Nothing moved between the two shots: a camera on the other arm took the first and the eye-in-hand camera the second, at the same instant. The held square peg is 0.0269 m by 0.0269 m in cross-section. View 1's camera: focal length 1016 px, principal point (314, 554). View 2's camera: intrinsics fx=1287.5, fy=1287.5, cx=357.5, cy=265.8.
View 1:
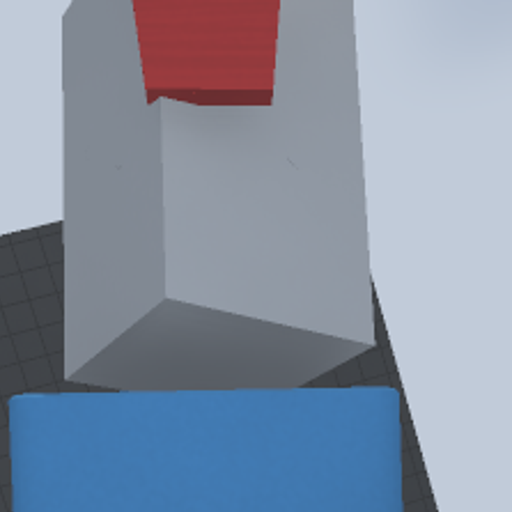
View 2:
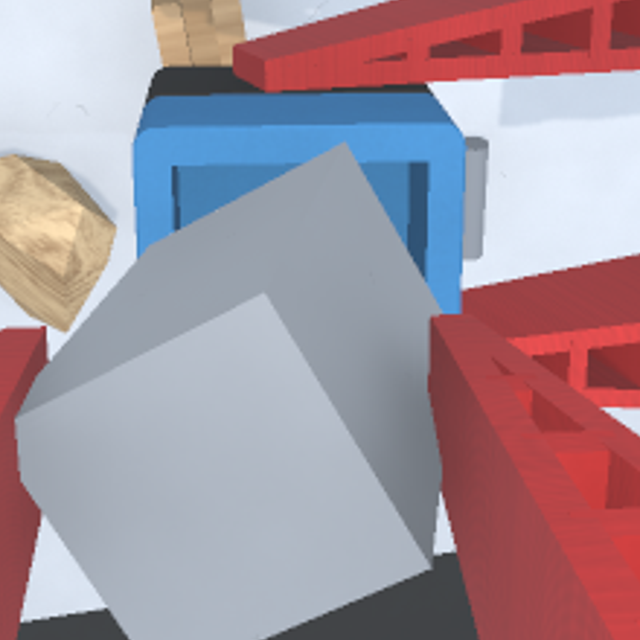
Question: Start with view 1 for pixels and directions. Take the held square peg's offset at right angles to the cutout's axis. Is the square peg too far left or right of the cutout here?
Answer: right
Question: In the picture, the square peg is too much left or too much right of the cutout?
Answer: Too much right
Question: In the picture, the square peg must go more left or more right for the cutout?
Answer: More left
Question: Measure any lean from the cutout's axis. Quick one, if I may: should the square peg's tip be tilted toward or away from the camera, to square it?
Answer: Away
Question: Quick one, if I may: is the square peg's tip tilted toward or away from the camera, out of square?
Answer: Toward
